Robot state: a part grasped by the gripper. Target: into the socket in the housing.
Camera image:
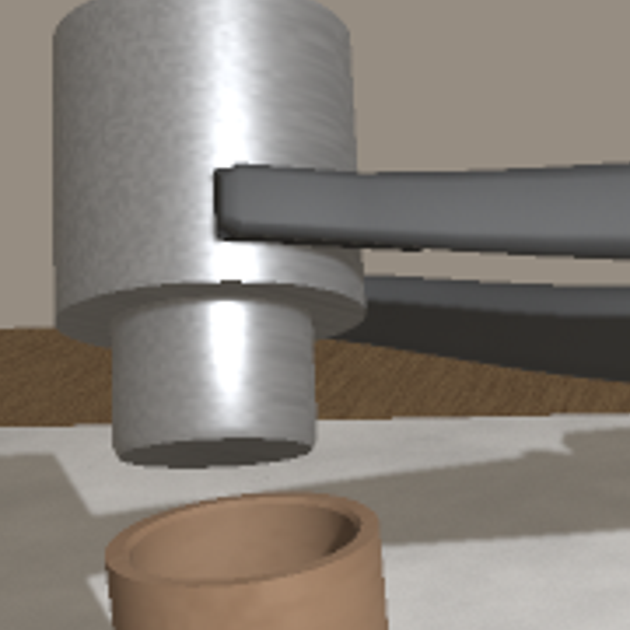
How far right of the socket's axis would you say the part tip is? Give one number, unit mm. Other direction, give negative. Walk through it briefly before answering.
Tip at [216, 454], socket at [243, 535]
Gap along the axis ≈ 8.2 mm
Pushed straight in, it lands at [222, 513]
Its miss has a component of 17.7 px left
Scale that way ≈ 7.88 px/mm
Offset = 17.7 / 7.88 = 2.2 mm
=> -2.2
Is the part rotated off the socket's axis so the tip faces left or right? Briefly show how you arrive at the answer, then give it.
Tip at [216, 454]
50 mm back along its center line: [205, 95]
If it were straight, that would be at [174, 67]
The difference has a component of 28.5 px right
At about 7.7 px/mm, that's 28.5 / 7.7 = 3.7 mm
Its rear end leans asin(3.7 / 50) = 4° that way, so its tip points left
=> Left
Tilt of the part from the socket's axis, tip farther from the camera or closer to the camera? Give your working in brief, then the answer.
If it were straight, the part would be seen about 74° from end-on
It's seen about 99° from end-on
Its rear end leans 99 - 74 = 25° farther from the camera, so its tip points closer to the camera
=> Closer
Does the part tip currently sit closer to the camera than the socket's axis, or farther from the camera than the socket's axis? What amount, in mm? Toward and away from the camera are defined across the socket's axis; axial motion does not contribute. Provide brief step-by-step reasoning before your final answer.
Tip at [216, 454], socket at [243, 535]
Gap along the axis ≈ 8.2 mm
Pushed straight in, it lands at [222, 513]
Its miss has a component of 24.0 px farther from the camera
Scale that way ≈ 2.48 px/mm
Offset = 24.0 / 2.48 = 9.7 mm
=> Farther, 9.7 mm
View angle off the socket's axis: 71 deg
